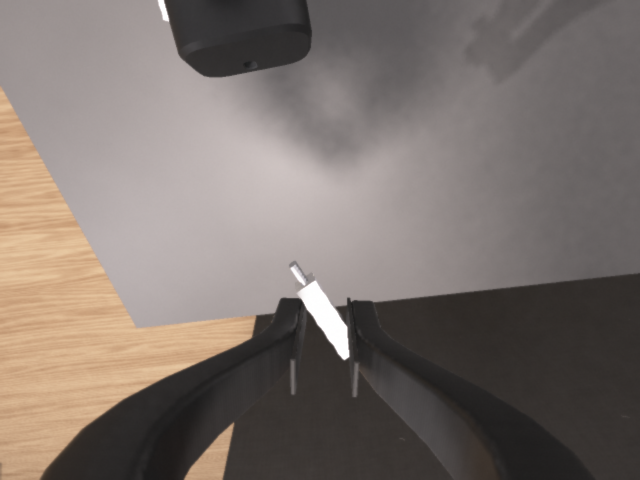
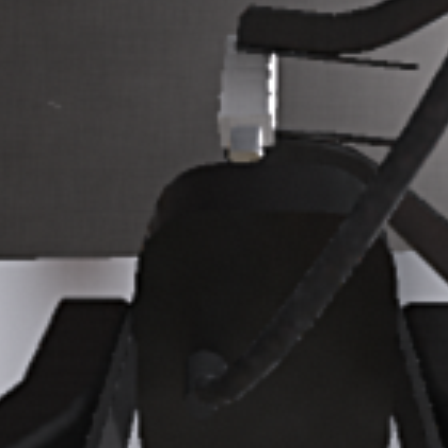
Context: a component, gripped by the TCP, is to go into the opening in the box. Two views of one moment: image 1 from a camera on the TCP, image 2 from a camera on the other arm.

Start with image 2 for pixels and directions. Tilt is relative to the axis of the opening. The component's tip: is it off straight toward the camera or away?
Away, by 21°.
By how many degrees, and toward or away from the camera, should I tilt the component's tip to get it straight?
21 degrees, toward the camera.
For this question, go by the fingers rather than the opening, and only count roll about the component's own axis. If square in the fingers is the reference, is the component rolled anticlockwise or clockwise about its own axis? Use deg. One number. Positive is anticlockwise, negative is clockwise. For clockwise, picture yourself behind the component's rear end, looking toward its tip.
-11
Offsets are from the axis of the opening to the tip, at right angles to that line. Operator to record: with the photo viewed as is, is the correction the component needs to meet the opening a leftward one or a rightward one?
Leftward
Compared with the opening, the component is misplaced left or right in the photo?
Right
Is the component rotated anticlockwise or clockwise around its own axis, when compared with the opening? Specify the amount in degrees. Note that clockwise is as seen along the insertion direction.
Clockwise, 5°
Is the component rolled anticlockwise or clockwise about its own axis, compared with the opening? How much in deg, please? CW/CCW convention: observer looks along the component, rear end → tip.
Clockwise, 5°
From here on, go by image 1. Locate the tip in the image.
[292, 264]
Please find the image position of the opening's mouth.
[250, 65]
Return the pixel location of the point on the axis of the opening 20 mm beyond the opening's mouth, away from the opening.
[267, 139]
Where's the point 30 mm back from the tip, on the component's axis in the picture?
[340, 333]
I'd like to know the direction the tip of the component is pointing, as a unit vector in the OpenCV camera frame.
[-0.53, -0.82, -0.23]
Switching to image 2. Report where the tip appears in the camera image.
[244, 156]
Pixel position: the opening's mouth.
[214, 300]
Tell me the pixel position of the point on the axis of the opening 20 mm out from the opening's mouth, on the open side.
[222, 235]
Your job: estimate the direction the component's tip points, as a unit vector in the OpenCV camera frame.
[-0.03, 0.57, -0.82]
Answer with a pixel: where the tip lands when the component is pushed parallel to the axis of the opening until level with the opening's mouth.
[231, 307]
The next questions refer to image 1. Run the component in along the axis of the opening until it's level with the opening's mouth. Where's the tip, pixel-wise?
[246, 63]
